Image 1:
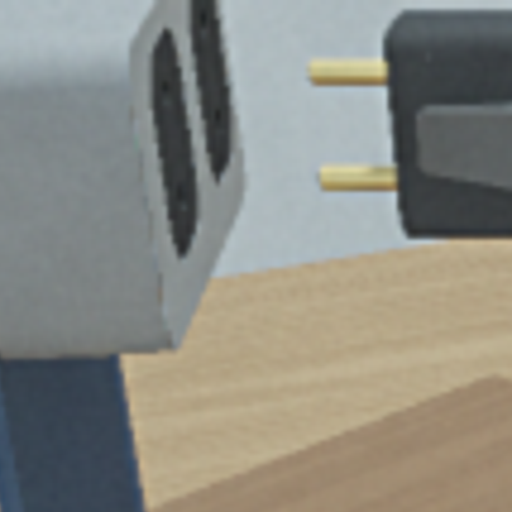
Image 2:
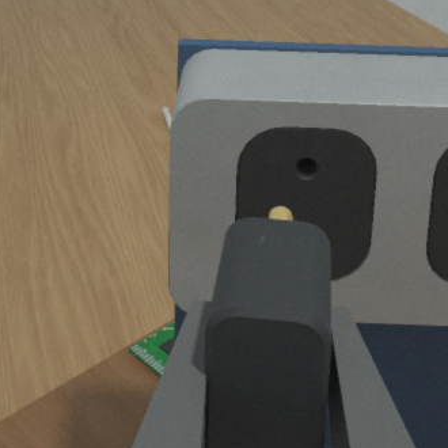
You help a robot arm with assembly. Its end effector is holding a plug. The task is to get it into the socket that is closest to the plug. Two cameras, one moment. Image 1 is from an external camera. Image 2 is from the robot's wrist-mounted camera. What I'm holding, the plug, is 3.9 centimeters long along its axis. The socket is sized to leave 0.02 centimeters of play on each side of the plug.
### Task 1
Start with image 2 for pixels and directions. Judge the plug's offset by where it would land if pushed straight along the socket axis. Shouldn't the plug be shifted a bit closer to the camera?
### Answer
No

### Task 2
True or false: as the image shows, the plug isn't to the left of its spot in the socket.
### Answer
False

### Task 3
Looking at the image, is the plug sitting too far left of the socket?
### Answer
Yes

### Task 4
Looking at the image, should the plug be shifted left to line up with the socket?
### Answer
No

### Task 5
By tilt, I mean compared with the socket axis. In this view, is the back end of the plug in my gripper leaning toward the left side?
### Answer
Yes

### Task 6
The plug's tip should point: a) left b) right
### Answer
a

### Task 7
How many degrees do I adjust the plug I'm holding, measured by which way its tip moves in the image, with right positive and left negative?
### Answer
-5°
